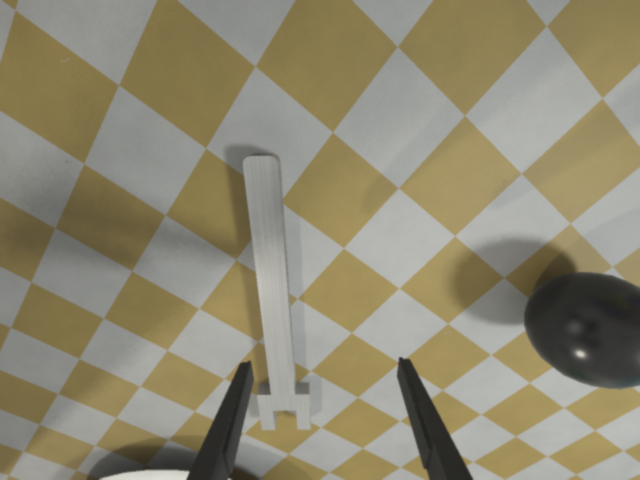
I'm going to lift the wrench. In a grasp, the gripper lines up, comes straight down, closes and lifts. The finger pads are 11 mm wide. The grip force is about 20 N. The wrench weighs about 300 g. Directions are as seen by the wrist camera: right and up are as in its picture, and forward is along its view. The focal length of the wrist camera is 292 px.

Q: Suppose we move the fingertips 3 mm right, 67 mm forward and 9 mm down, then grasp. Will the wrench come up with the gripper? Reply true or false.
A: false

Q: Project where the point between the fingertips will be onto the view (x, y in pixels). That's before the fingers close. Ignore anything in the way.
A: (328, 336)

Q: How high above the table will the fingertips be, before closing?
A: 5 mm
